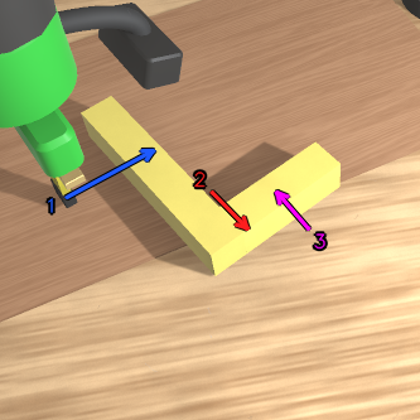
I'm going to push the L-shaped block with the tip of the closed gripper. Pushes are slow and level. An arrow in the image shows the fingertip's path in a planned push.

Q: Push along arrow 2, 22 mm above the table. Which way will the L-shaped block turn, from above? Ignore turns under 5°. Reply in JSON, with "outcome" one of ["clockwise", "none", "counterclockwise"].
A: {"outcome": "none"}
